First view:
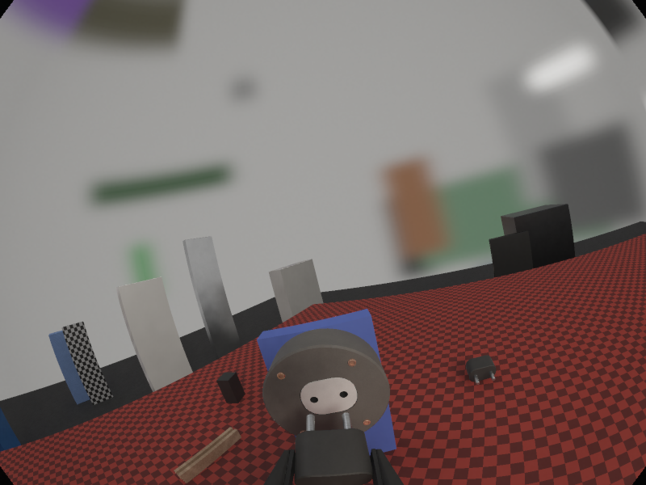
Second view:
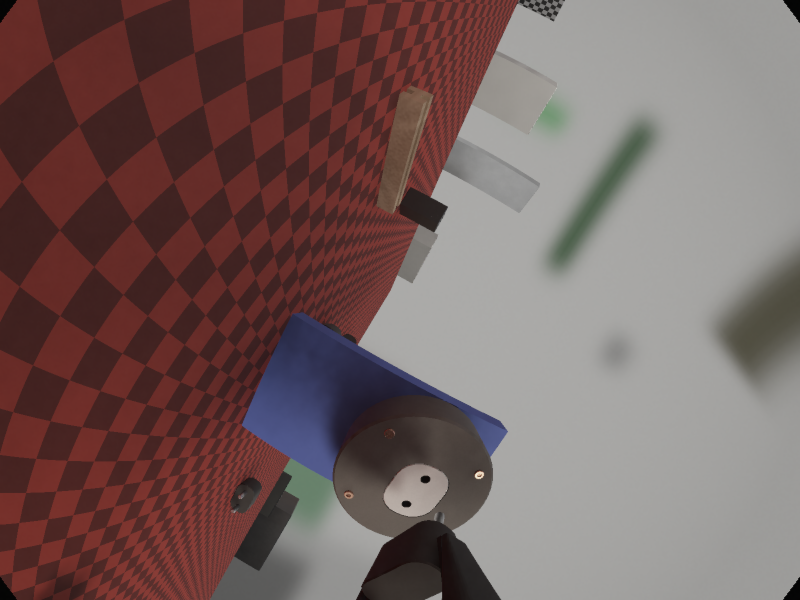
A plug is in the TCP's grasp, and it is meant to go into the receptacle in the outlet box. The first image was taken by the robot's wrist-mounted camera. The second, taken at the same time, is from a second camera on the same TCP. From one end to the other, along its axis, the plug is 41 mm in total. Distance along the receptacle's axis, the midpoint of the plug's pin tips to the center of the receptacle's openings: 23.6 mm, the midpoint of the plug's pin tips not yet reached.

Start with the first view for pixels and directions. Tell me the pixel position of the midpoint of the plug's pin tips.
[328, 415]
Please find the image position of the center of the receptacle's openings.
[328, 397]
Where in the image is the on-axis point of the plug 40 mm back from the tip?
[334, 480]
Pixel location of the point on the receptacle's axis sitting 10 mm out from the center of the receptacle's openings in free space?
[328, 406]
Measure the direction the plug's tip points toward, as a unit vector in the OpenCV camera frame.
[-0.05, -0.23, 0.97]
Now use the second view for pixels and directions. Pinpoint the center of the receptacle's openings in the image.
[415, 492]
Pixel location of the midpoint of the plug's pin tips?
[424, 525]
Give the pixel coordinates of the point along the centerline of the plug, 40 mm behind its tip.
[403, 585]
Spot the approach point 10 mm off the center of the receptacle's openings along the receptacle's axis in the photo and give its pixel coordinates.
[416, 503]
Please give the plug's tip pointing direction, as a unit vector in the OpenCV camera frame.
[0.24, 0.10, 0.97]
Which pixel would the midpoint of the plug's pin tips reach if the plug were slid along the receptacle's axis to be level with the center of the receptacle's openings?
[422, 496]
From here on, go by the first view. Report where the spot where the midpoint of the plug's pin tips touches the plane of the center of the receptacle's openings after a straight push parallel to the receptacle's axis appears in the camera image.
[328, 391]
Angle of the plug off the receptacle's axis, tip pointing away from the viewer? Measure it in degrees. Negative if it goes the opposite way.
-13
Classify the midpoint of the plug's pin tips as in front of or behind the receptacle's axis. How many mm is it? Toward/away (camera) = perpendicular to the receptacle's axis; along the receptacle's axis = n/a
in front, 4.5 mm
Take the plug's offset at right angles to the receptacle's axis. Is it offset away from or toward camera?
Toward
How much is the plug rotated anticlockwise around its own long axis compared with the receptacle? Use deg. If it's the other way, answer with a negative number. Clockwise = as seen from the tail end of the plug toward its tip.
-14
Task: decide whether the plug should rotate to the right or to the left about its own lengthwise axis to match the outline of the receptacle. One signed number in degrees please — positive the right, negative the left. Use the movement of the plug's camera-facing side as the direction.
-14
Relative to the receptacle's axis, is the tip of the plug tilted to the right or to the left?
left
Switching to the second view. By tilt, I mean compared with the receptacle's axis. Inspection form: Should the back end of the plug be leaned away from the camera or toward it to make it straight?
The back end should be leaned 7° away from the camera.
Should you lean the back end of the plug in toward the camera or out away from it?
away
